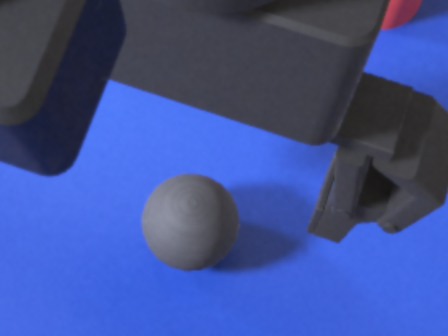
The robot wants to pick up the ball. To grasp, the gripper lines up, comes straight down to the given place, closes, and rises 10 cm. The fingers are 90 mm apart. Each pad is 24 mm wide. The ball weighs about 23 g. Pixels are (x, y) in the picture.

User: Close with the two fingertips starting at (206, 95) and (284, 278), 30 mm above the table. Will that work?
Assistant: No
